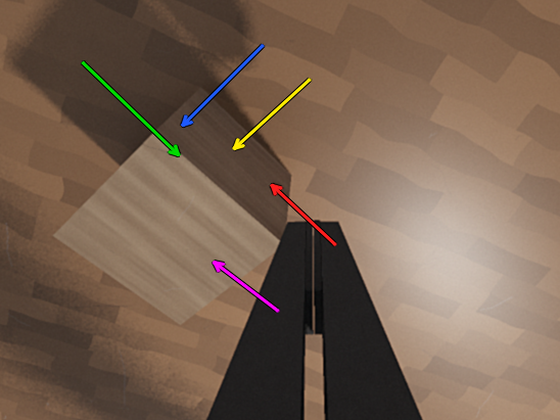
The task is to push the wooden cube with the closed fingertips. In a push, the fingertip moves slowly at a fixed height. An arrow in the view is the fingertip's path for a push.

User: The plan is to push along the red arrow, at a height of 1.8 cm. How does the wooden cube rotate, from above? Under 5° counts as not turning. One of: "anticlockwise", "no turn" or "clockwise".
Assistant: anticlockwise
